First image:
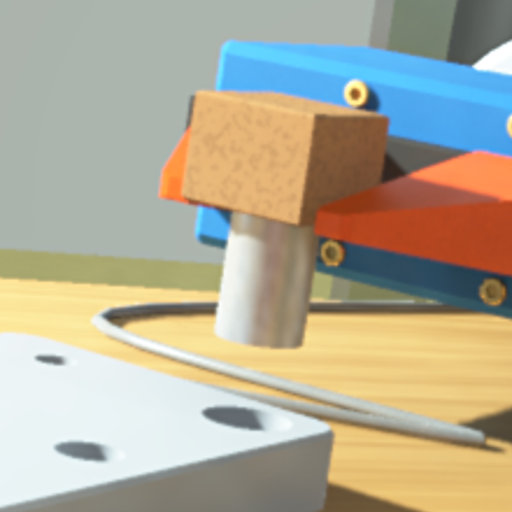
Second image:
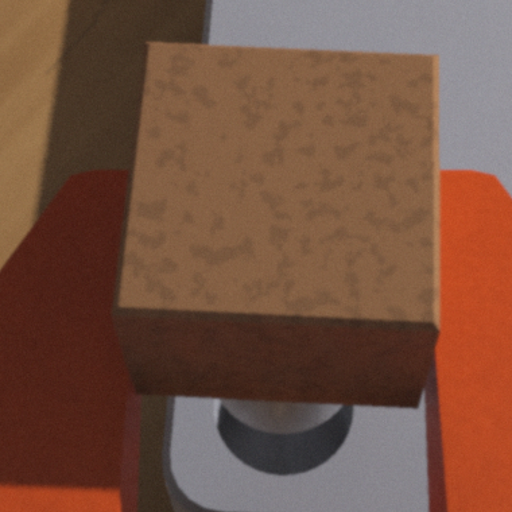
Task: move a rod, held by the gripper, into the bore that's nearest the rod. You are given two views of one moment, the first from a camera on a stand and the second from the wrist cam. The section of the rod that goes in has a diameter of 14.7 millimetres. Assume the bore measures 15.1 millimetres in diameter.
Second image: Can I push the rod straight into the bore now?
Yes. It's lined up and straight, so guide it straight in.
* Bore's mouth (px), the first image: (246, 418)
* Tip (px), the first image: (258, 338)
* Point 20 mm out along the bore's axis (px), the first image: (264, 300)
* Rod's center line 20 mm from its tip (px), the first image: (277, 218)
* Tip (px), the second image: (282, 361)
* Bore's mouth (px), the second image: (283, 406)
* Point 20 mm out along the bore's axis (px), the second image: (283, 338)
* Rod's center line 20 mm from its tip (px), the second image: (283, 280)
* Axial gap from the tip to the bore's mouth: 13.6 mm
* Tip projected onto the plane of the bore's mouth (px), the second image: (282, 406)
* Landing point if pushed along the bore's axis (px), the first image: (246, 418)
